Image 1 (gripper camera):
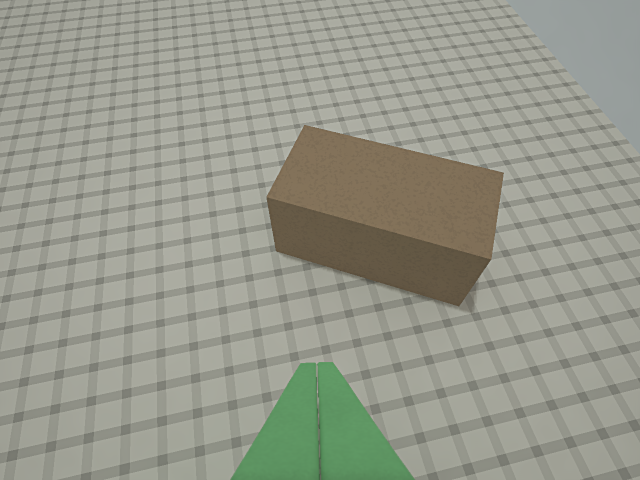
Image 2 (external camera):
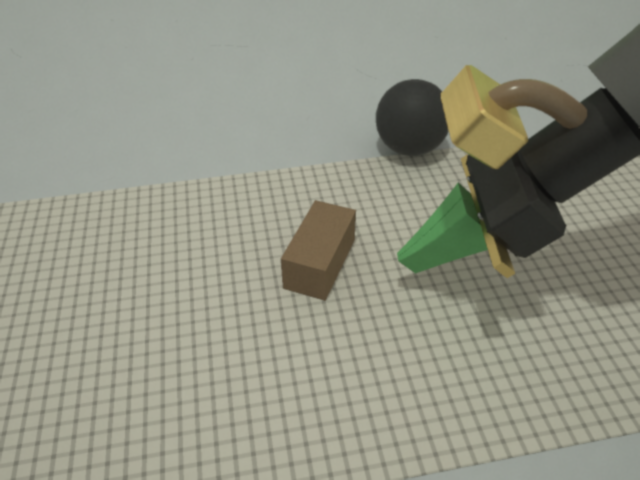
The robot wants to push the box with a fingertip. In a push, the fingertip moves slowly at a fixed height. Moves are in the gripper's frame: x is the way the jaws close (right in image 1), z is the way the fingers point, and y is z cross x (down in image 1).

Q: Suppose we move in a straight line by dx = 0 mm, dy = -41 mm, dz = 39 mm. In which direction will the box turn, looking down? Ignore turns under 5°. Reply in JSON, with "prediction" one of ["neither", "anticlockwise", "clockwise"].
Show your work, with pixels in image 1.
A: The push goes from [317, 396] to [313, 201].
In image 1, it goes mostly up.
The center of mass is at [381, 214]. Projected to the push's height, it's at [383, 201].
The push's line passes left of the center of mass.
Pushing up, left of the center of mass, turns it clockwise.
Answer: {"prediction": "clockwise"}
